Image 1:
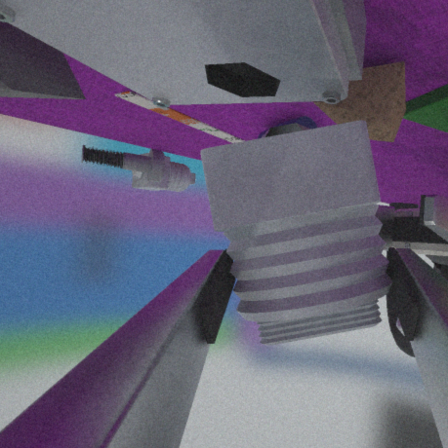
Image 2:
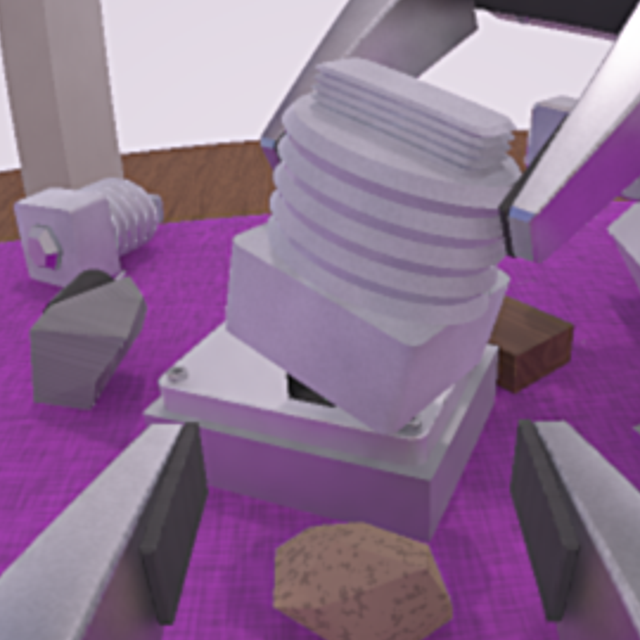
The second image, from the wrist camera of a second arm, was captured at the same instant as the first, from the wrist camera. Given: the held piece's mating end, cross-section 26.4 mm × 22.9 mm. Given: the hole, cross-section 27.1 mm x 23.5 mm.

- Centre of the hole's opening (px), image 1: (243, 82)
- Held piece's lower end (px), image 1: (285, 132)
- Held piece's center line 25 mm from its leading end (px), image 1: (298, 200)
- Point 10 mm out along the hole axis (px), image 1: (240, 111)
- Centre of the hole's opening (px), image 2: (328, 381)
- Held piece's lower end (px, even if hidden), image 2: (350, 366)
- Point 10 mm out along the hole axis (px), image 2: (326, 350)
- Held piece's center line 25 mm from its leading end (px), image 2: (369, 283)
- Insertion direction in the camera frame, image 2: [0.03, 0.85, 0.53]
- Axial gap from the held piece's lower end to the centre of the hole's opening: 14 mm
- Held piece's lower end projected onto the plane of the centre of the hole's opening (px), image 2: (353, 411)
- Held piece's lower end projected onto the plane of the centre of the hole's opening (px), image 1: (288, 95)
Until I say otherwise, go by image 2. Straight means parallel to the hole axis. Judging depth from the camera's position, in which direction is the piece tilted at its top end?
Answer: Toward the camera's position
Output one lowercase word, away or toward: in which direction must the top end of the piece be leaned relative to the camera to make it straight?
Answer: away
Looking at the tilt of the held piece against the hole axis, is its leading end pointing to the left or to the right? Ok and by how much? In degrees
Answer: 12° left
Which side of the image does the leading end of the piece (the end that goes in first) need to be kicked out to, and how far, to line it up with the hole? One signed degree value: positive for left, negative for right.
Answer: -12°
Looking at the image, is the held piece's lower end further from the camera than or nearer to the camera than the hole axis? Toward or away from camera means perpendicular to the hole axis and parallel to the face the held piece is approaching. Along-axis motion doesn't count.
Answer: Nearer
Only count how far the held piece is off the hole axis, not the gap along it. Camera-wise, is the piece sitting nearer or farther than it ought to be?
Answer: nearer
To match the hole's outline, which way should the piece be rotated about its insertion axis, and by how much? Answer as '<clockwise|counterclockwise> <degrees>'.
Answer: counterclockwise 14
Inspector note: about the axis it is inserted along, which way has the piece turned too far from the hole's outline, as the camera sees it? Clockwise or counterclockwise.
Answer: clockwise
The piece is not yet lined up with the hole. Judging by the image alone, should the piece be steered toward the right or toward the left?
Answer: Toward the left
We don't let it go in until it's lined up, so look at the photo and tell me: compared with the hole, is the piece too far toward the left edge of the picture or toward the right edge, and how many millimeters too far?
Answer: Toward the right edge, 6 mm
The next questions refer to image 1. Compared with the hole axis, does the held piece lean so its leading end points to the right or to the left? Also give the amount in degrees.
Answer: 14° left
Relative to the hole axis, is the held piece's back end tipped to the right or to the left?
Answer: Right
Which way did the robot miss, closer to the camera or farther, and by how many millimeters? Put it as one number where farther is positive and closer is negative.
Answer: +5 mm
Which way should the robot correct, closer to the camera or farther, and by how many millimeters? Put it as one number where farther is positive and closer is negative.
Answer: -5 mm
